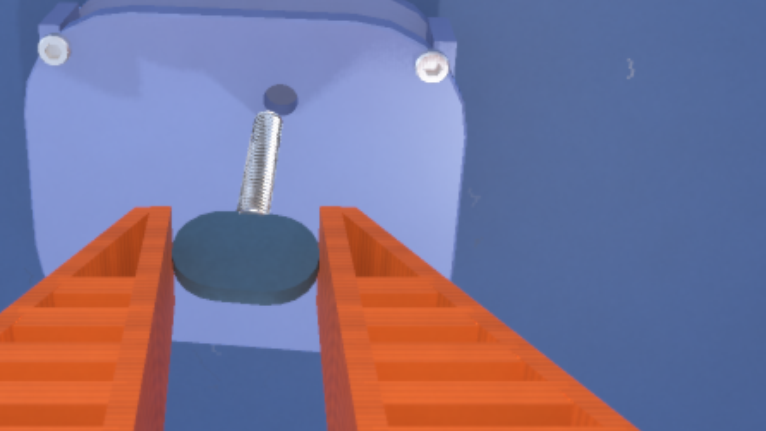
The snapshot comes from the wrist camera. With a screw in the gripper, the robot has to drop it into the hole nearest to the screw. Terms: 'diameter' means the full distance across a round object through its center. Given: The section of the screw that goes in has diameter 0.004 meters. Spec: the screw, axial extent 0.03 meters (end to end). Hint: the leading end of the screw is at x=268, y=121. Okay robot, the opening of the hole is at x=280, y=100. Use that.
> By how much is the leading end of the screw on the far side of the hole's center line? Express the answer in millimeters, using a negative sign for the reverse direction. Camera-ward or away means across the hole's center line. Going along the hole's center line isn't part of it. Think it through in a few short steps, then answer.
Leading end at x=268, y=121, hole at x=280, y=100
Gap along the axis ≈ 2.6 mm
Pushed straight in, it lands at x=269, y=113
Its miss has a component of 14.4 px to the far side
Scale that way ≈ 6.65 px/mm
Offset = 14.4 / 6.65 = 2.2 mm
=> 2.2
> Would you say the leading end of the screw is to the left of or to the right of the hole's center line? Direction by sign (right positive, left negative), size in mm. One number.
-1.1
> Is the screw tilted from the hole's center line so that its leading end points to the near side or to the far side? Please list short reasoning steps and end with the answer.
Leading end at x=268, y=121
20 mm back along its center line: x=250, y=229
If it were straight, that would be at x=254, y=201
The difference has a component of 30.5 px to the far side
At about 7.59 px/mm, that's 30.5 / 7.59 = 4.0 mm
Its rear end leans asin(4.0 / 20) = 12° that way, so its leading end points to the near side
=> near side
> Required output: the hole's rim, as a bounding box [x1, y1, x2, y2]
[263, 84, 297, 115]
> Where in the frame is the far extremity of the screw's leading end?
x=266, y=133
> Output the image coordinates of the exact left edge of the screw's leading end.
x=253, y=119
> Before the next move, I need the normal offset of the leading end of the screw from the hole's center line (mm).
2.4 mm
